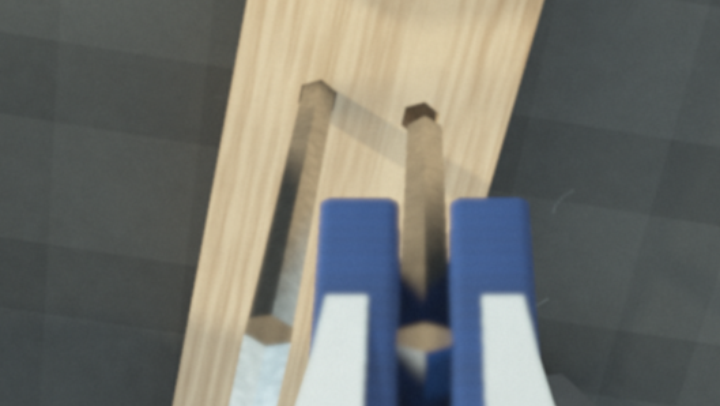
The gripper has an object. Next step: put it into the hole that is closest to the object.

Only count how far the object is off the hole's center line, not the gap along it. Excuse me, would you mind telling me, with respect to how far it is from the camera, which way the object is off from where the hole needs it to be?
Too near the camera

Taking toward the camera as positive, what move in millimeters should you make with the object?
-3 mm

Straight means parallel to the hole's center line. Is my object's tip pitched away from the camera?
Yes.

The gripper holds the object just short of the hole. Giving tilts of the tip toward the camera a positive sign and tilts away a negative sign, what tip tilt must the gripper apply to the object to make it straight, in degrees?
+9.5°

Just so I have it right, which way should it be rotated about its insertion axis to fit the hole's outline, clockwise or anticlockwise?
Clockwise

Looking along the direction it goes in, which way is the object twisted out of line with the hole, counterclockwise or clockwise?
It's twisted 13.2° counterclockwise out of line.

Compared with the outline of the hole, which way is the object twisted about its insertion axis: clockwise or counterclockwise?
It's twisted counterclockwise.

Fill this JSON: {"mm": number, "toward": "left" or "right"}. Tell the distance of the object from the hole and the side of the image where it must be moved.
{"mm": 1, "toward": "left"}

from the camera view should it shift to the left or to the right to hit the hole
to the left
